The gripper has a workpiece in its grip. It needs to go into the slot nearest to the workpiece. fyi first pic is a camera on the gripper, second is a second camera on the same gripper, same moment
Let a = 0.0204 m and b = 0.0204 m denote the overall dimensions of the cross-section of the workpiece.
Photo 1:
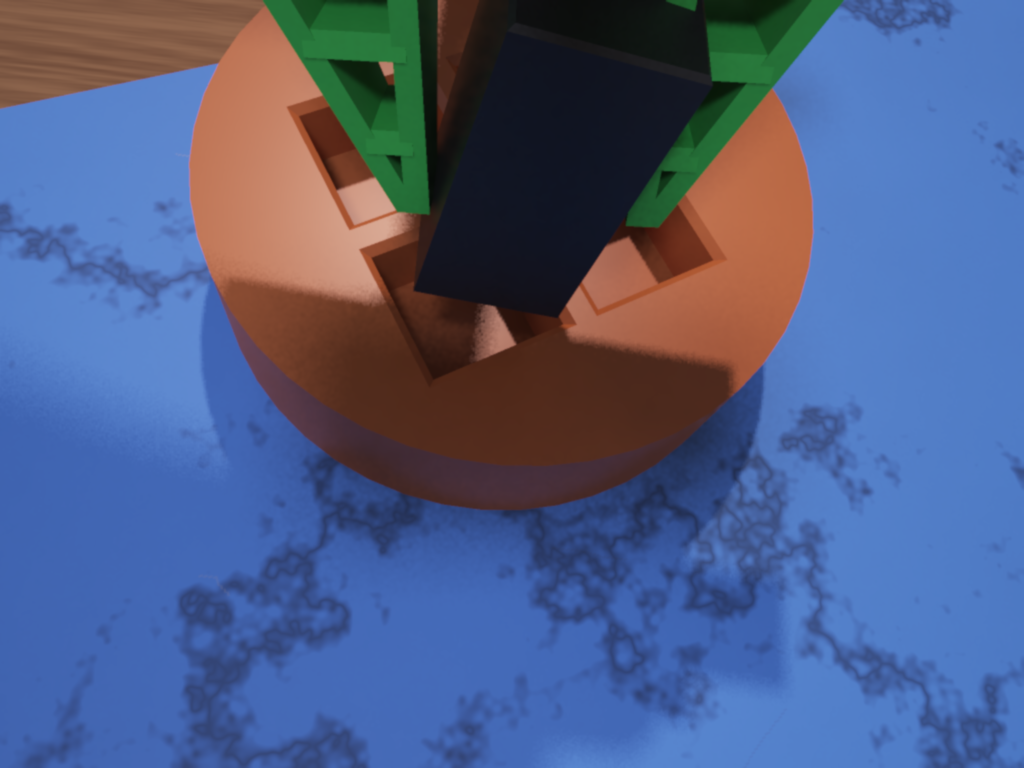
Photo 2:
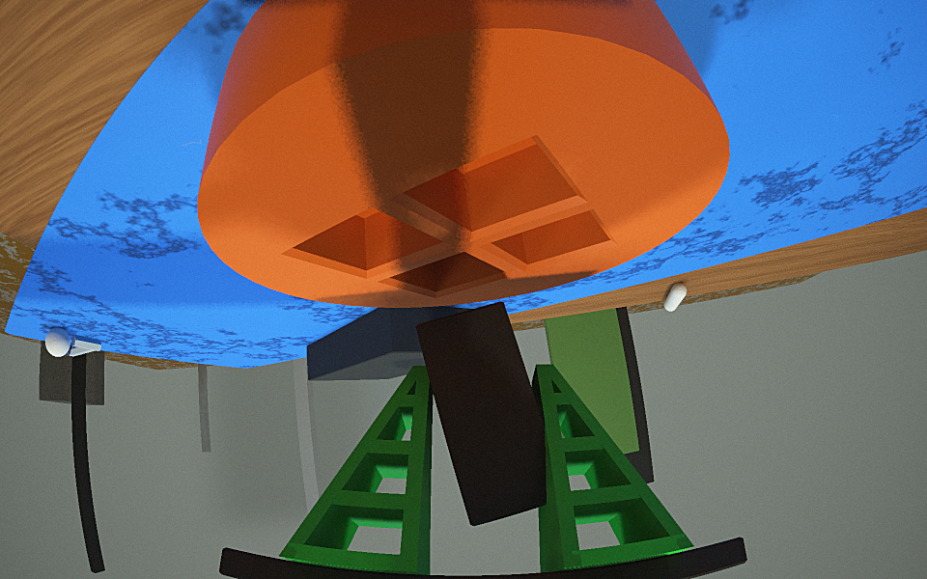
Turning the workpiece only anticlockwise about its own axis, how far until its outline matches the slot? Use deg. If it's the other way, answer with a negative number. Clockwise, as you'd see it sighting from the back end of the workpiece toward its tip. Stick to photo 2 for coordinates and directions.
31
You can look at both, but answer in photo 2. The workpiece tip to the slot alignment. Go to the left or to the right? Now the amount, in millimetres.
1.9 mm left
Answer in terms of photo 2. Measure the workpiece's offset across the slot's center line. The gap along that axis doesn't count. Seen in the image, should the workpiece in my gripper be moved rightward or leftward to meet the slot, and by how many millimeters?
Leftward, 1.9 mm
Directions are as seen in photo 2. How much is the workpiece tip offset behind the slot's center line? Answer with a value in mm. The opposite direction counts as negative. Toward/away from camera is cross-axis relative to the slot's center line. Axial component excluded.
-0.2
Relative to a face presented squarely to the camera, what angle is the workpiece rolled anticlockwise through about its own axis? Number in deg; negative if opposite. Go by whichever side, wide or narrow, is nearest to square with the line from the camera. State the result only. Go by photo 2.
-2
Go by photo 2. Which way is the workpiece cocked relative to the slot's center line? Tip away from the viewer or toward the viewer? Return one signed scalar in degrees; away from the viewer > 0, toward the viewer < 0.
6
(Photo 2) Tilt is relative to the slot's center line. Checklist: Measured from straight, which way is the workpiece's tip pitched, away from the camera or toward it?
The tip is pitched 6° away from the camera.
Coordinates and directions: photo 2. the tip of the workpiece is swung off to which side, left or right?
left
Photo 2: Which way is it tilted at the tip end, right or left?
left
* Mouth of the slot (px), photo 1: [468, 287]
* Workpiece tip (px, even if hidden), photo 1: [489, 246]
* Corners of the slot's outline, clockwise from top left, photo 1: [370, 253], [499, 205], [565, 320], [434, 376]
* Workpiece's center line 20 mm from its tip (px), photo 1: [532, 154]
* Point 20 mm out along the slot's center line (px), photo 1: [481, 217]
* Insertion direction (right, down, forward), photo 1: [-0.13, 0.36, 0.92]
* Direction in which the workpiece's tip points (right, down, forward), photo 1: [-0.29, 0.43, 0.86]
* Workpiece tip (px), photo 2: [461, 325]
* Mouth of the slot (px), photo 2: [447, 278]
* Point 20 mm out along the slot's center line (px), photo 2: [457, 356]
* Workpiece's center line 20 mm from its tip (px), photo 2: [483, 403]
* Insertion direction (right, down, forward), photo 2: [-0.12, -0.95, 0.28]
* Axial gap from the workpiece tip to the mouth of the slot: 12.4 mm
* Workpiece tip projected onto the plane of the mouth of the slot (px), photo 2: [455, 277]
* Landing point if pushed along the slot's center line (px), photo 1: [480, 287]
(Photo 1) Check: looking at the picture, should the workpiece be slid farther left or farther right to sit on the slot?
Farther left
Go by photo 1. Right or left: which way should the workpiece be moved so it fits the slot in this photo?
left
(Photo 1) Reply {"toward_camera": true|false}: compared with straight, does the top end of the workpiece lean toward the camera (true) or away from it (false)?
{"toward_camera": false}
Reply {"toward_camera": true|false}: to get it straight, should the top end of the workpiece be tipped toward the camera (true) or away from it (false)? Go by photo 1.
{"toward_camera": true}
